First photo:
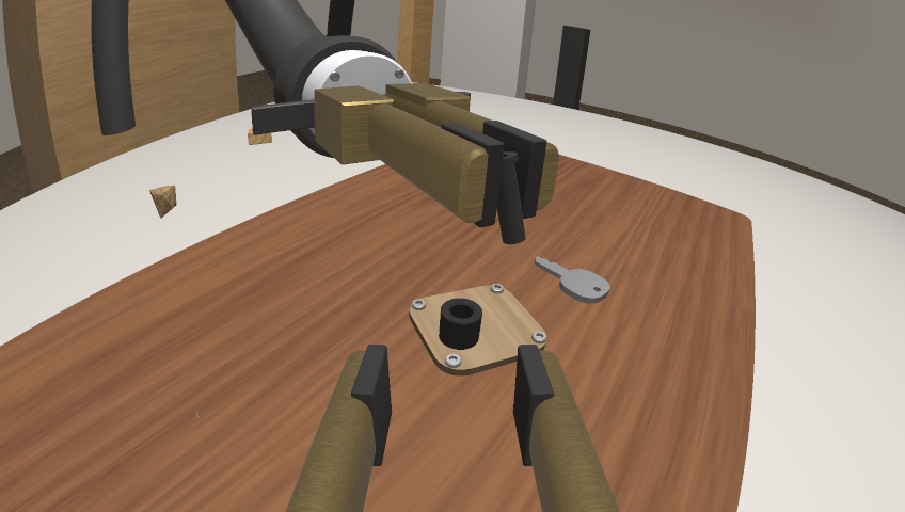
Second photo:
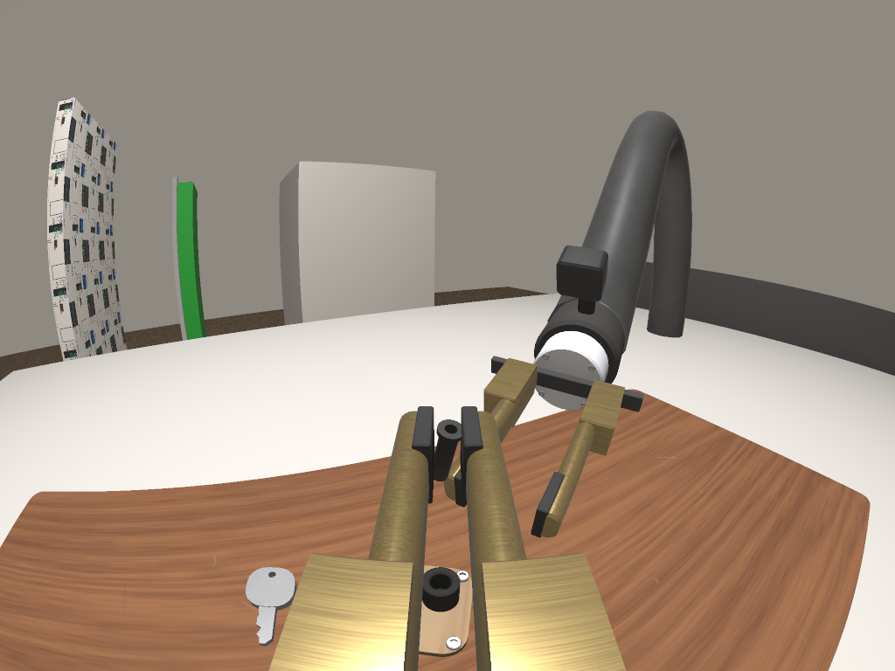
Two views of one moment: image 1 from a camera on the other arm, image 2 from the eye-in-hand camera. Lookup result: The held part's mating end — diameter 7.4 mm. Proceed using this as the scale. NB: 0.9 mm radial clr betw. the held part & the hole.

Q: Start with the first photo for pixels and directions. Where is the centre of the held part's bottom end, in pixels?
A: (514, 239)

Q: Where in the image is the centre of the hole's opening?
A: (461, 309)

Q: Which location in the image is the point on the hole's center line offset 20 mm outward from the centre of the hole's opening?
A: (466, 267)

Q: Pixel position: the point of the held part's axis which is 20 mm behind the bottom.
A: (504, 178)

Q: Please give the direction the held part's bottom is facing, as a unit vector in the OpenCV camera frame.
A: [0.19, 0.90, 0.39]

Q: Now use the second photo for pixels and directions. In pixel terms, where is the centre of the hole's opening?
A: (440, 580)

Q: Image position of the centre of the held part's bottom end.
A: (439, 474)

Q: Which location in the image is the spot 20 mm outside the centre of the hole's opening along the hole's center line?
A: (440, 552)

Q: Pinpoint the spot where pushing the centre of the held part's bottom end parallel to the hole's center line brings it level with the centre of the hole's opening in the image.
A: (439, 543)

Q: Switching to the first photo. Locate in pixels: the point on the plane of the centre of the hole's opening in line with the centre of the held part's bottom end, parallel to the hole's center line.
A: (496, 343)

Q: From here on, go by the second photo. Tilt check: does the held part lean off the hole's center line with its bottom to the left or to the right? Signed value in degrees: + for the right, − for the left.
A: -9.1

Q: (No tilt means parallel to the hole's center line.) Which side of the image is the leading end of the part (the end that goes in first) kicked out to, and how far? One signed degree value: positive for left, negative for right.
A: 9.1°

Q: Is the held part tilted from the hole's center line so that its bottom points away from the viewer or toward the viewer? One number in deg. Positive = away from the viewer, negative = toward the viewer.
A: +14.5

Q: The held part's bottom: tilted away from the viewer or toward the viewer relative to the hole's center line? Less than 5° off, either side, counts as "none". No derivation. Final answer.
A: away

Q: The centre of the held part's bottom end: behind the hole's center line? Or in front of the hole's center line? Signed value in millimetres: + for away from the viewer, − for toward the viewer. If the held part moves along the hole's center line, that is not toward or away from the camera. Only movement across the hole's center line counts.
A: +23

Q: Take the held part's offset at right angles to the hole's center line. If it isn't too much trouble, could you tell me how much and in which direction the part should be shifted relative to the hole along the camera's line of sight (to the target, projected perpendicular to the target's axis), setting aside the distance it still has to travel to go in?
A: 23 mm toward the camera

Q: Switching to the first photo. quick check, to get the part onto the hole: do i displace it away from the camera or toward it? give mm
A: away from the camera, 17 mm

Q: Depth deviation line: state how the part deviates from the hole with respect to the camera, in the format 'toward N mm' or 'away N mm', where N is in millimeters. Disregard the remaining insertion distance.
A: toward 17 mm
